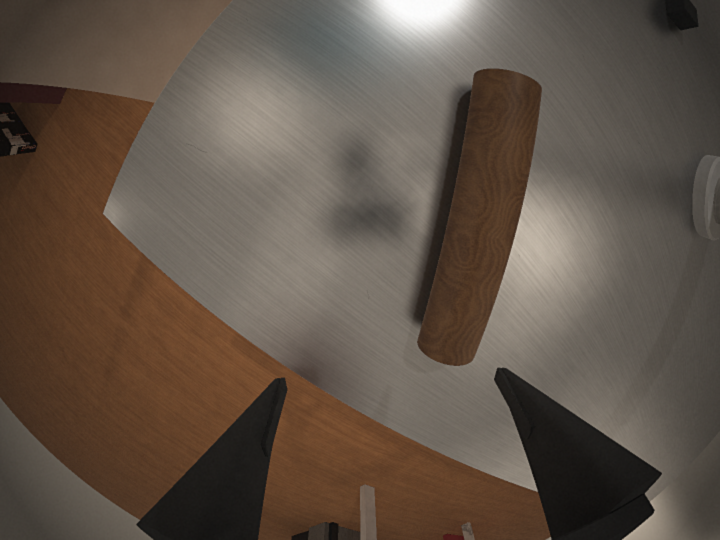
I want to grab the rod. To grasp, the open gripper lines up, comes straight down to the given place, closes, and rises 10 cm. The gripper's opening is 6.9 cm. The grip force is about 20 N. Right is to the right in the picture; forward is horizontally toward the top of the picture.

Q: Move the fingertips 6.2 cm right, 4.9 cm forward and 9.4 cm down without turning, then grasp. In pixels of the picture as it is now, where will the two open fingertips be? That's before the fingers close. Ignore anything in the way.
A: (427, 194) and (532, 199)

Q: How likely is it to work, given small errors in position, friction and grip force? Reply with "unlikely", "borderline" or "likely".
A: likely

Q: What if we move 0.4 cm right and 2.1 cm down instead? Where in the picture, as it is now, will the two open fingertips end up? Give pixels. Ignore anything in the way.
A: (307, 347) and (484, 339)

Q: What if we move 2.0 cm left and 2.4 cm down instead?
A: (249, 341) and (425, 339)

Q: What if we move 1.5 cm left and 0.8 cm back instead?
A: (249, 396) and (451, 394)
